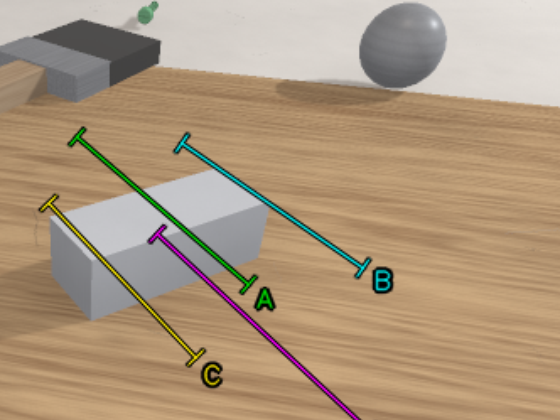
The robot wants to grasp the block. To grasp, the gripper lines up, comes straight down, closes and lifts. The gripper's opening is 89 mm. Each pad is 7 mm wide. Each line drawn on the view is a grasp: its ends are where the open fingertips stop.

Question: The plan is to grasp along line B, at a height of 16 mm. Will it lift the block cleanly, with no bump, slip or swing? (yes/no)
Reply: no
